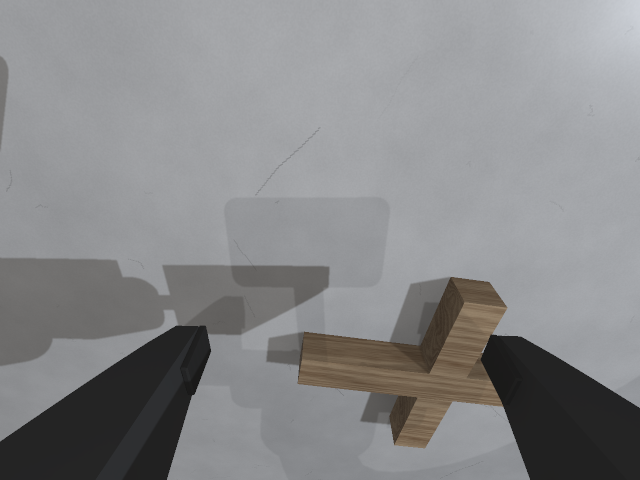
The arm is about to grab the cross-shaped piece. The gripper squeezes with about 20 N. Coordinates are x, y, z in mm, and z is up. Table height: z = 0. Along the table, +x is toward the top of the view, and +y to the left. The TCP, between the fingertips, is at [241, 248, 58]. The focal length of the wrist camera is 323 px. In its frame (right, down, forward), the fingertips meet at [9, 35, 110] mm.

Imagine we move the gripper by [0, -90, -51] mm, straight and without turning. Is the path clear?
Yes

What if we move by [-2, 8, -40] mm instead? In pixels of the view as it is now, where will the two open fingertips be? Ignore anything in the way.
[220, 273] and [429, 279]

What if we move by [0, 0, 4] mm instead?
[205, 346] and [489, 355]

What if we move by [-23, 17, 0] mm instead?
[174, 381] and [422, 389]

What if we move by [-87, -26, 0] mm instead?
[294, 468] and [492, 474]
